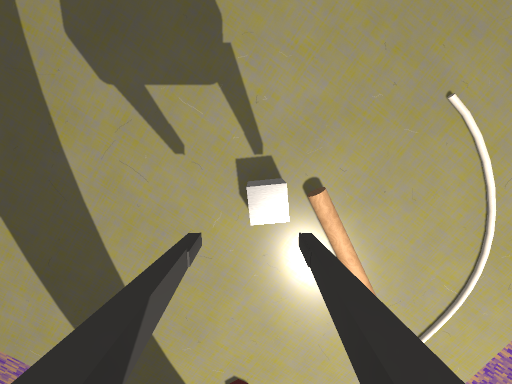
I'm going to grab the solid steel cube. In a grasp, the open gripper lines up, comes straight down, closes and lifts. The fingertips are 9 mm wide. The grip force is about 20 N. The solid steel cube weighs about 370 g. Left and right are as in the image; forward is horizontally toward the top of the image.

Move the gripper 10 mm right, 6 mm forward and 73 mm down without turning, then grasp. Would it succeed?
Yes.
